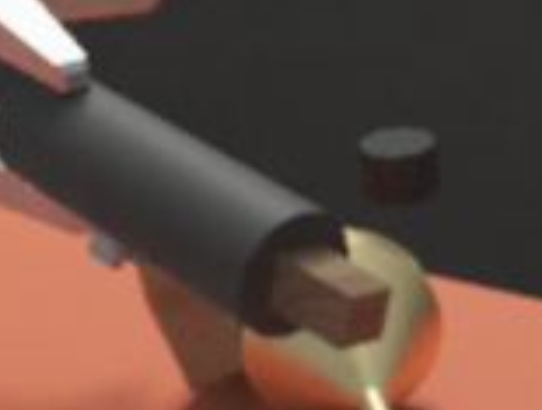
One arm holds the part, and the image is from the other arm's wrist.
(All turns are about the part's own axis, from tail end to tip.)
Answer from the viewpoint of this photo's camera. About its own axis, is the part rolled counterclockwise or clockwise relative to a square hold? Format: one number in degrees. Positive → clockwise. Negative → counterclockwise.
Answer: 12
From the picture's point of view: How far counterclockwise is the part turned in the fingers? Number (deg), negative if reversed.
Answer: -12
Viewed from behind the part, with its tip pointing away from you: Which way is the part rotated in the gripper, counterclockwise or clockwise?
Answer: Counterclockwise
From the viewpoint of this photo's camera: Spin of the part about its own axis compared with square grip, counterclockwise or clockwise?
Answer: Clockwise
